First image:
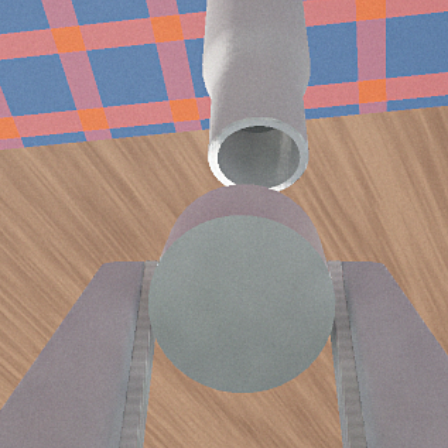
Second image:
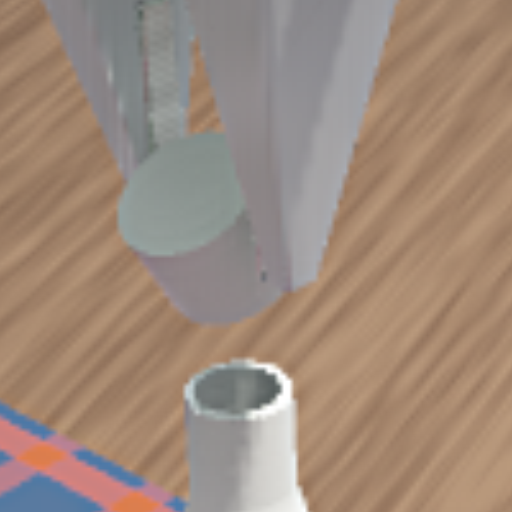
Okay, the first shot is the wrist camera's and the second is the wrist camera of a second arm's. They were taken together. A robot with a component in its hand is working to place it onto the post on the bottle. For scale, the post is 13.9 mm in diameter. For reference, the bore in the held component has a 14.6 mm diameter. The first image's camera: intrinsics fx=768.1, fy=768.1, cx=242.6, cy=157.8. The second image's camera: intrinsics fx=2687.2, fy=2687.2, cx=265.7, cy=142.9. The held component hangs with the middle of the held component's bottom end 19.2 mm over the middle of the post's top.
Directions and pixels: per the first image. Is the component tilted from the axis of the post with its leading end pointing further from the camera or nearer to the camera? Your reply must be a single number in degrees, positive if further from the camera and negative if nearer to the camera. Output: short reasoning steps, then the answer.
If it were straight, the component would be seen about 47° from end-on
It's seen about 18° from end-on
Its tail end leans 47 - 18 = 29° nearer to the camera, so its leading end points further from the camera
So: +29
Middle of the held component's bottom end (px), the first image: (244, 260)
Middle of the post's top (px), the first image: (258, 158)
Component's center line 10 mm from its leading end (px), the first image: (242, 289)
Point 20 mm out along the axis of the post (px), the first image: (261, 267)
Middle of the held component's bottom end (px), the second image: (238, 264)
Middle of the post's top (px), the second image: (237, 389)
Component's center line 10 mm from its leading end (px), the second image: (203, 216)
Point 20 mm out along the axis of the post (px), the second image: (229, 252)
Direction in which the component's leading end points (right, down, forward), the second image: [0.41, 0.61, 0.68]
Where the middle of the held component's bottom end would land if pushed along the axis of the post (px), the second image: (245, 396)
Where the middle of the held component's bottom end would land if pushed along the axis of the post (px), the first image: (243, 156)
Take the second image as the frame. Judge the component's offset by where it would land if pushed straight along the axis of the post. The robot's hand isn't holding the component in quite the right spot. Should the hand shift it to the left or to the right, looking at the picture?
It should shift it to the left.
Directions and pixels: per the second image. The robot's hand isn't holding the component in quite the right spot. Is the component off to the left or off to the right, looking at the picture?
It's off to the right.
